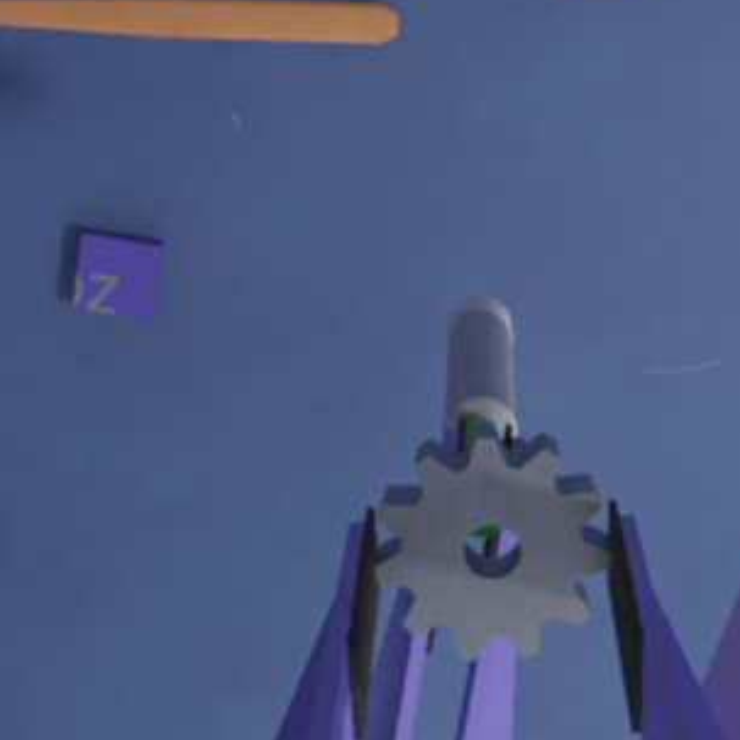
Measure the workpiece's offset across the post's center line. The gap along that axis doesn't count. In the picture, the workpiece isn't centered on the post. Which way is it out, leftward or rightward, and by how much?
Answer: Rightward, 1.8 mm

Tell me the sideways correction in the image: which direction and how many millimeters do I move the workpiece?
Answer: Left, 1.8 mm

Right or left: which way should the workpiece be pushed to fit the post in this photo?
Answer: It should be pushed to the left.

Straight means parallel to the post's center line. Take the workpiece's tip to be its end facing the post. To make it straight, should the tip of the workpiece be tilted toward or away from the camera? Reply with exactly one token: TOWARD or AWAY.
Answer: TOWARD

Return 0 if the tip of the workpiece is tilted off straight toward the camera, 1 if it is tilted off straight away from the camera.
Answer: 1

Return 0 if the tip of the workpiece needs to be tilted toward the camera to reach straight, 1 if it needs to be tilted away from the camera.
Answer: 0
